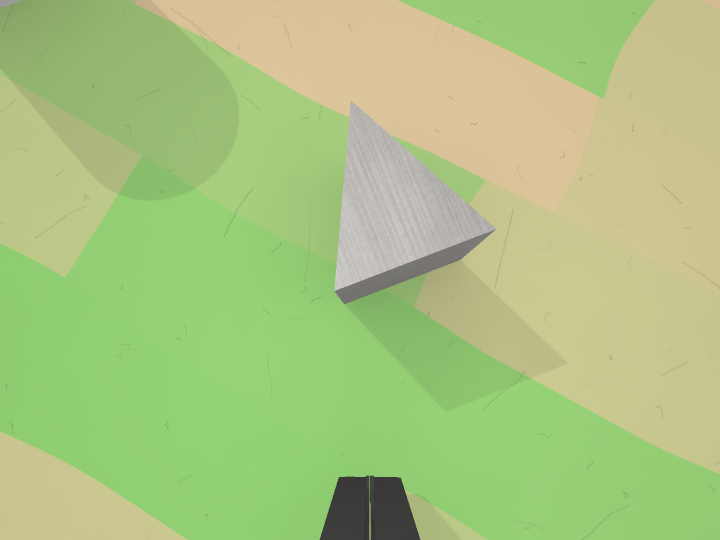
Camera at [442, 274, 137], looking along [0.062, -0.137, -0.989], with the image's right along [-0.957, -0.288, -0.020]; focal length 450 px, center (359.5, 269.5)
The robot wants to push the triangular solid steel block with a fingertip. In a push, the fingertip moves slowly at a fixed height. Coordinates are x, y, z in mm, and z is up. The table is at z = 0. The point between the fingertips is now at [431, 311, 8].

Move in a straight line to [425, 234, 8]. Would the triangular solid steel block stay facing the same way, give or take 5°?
No

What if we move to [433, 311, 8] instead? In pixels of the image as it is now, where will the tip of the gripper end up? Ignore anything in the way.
[363, 481]

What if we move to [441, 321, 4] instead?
[326, 502]
